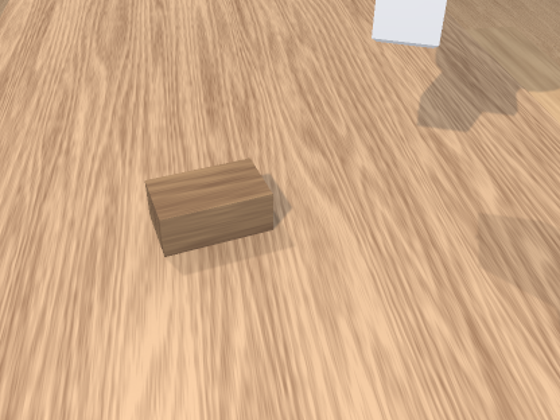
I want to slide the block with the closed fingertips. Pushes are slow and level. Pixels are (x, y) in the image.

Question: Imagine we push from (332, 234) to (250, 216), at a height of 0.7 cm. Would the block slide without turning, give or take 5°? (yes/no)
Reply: no
